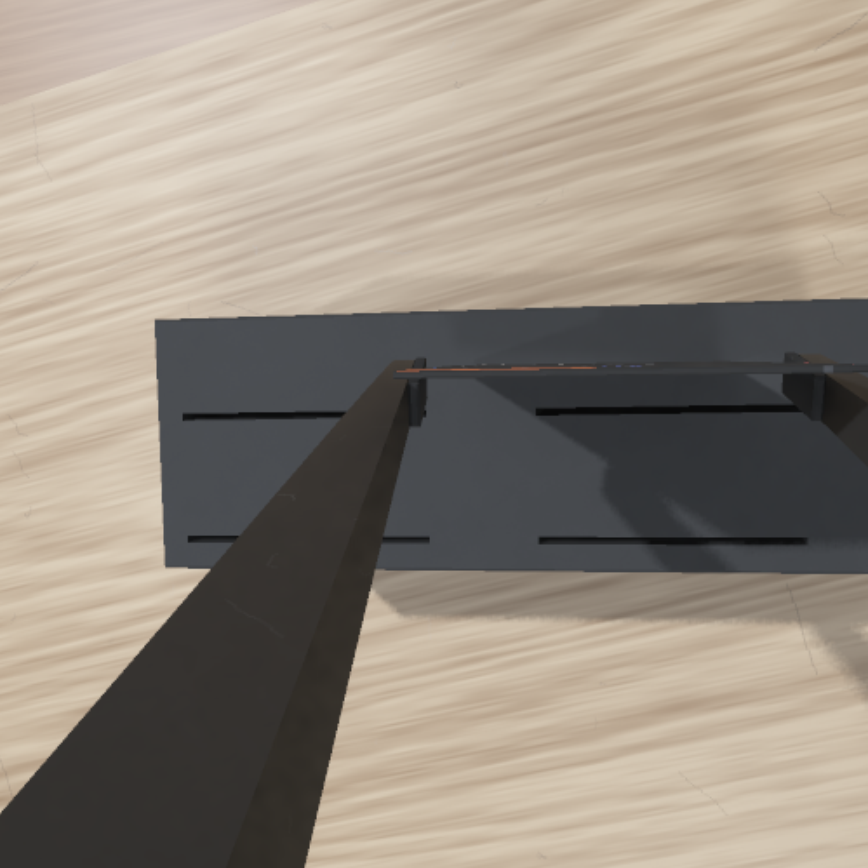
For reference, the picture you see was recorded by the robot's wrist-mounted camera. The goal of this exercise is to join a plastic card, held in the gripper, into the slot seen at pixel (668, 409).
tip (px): (589, 365)
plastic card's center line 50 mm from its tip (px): (606, 368)
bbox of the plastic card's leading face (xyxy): [463, 361, 716, 369]
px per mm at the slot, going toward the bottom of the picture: 4.9
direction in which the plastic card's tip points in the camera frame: [0.05, -0.05, 1.00]
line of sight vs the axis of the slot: 4.4 degrees

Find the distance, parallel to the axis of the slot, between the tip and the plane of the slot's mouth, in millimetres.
Can't tell exactly when looking along the axis: about 0 to 13 mm. A side view would settle it.
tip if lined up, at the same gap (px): (669, 410)
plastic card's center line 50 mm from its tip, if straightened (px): (576, 371)
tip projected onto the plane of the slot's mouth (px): (589, 365)

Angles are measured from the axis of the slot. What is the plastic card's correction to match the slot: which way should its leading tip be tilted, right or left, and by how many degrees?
Right, 5.3 degrees

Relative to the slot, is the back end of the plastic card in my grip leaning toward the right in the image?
Yes

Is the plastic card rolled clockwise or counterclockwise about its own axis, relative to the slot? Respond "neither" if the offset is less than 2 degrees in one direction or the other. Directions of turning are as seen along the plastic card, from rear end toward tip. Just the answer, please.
neither

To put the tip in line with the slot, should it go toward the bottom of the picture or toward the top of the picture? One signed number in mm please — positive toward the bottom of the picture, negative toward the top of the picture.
9.1

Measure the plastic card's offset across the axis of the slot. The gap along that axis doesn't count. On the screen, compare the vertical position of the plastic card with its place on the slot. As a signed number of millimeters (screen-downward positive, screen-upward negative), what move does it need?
+9.1 mm
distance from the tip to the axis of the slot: 18.6 mm
